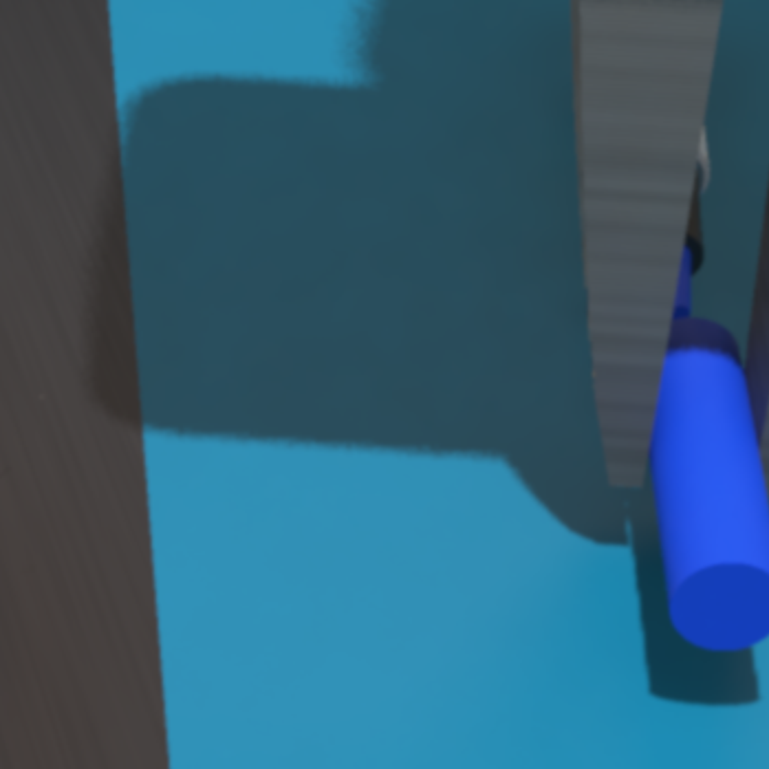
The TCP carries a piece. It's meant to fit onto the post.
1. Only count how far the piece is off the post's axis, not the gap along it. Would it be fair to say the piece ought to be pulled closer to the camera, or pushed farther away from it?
pushed

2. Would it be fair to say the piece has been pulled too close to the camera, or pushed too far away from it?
pulled

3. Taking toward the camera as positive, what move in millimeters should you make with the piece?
-2.1 mm

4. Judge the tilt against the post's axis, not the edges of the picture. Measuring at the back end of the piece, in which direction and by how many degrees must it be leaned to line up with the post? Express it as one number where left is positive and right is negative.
+2°

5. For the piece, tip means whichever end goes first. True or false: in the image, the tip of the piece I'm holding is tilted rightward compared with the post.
False

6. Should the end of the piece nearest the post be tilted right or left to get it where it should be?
right
